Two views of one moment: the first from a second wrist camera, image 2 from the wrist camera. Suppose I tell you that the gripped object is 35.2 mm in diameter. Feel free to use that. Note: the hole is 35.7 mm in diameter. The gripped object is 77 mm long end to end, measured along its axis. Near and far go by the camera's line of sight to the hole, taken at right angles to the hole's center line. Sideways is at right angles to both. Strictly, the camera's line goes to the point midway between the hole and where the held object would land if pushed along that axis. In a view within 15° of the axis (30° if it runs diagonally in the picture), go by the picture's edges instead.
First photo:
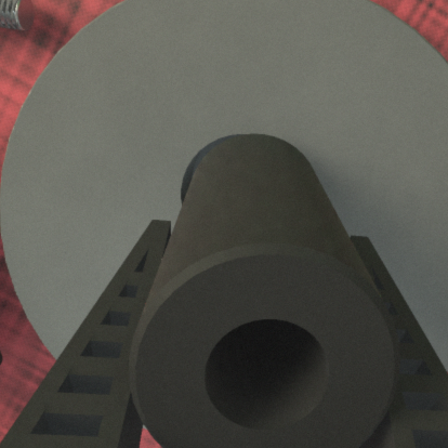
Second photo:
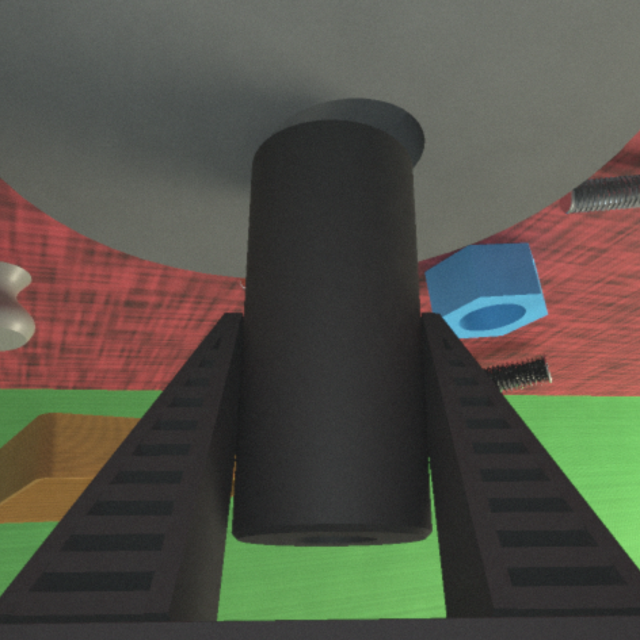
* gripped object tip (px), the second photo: [332, 172]

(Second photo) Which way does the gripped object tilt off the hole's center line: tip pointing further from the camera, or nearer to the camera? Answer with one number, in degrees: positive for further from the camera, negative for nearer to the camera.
0.6

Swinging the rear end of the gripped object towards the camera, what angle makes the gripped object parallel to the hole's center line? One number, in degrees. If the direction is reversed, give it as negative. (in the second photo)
-0.6
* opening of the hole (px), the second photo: [344, 154]
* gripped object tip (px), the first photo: [254, 197]
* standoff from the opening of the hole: 3.6 mm
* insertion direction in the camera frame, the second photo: [-0.13, -0.92, 0.37]
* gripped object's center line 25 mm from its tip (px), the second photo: [332, 274]
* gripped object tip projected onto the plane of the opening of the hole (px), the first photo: [256, 194]
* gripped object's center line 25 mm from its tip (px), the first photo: [257, 230]

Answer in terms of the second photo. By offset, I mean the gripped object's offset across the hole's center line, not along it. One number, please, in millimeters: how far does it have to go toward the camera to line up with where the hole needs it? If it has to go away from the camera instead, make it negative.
+1.0 mm
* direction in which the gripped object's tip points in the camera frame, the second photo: [-0.01, -0.93, 0.38]
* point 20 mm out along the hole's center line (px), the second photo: [356, 233]
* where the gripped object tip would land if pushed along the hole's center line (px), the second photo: [330, 159]
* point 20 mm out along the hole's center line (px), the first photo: [235, 220]
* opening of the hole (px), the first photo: [244, 197]
